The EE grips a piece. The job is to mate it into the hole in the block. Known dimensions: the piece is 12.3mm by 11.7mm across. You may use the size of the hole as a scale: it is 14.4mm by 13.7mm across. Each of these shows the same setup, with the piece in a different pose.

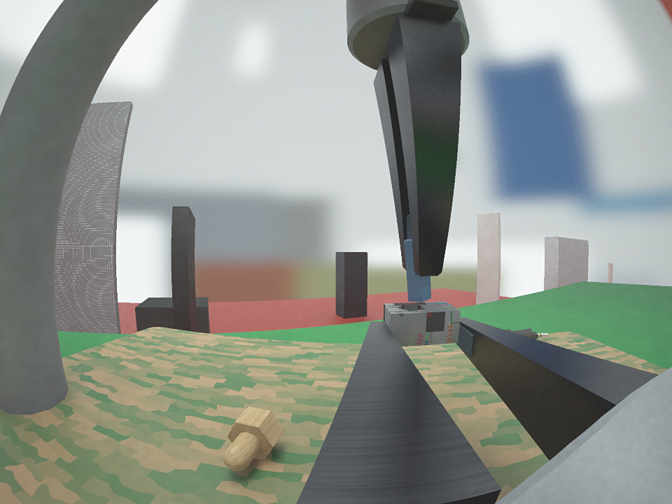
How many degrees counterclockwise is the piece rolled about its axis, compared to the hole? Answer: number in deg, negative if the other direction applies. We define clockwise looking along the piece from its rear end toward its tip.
+17
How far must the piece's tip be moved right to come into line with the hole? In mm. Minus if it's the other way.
-4

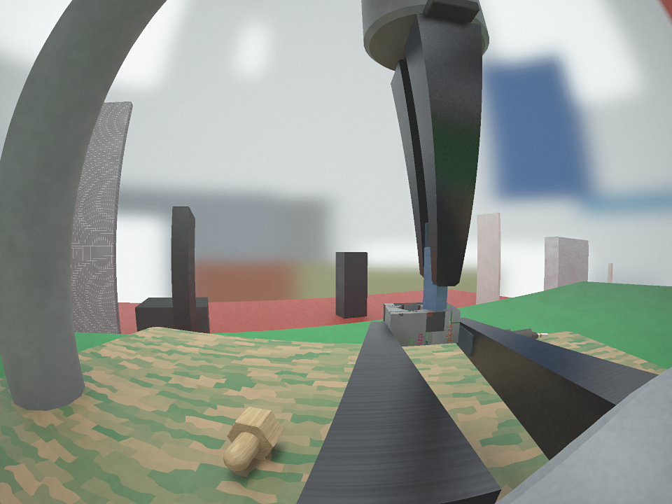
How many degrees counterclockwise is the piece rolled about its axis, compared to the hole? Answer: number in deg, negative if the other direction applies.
+7
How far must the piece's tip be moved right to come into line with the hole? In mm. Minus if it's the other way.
-12
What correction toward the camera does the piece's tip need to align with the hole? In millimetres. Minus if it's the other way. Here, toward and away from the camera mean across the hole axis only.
-1

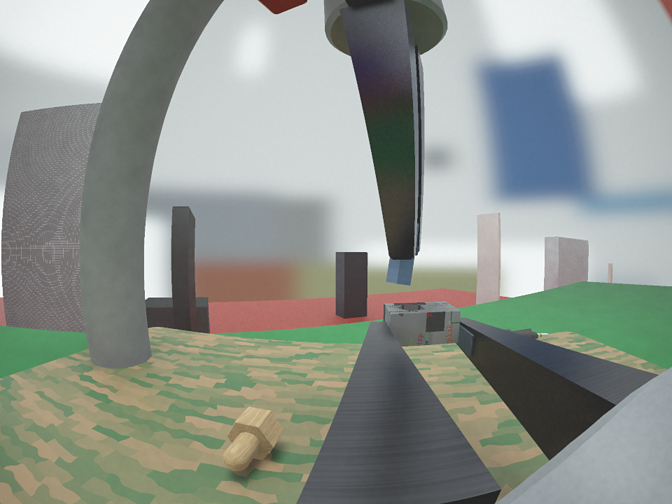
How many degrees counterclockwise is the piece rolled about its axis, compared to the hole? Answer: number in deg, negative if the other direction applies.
-3
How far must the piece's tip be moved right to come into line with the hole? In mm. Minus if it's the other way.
+7
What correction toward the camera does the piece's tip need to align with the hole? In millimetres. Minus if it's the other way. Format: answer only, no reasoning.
-4

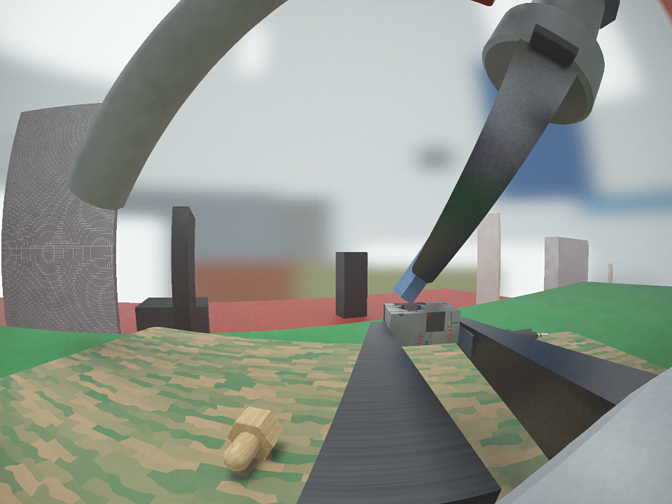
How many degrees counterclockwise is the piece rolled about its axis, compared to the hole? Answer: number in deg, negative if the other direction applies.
-9
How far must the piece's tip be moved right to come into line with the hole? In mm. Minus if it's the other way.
+4
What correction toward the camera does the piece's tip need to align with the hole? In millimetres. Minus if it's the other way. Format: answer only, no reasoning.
-3
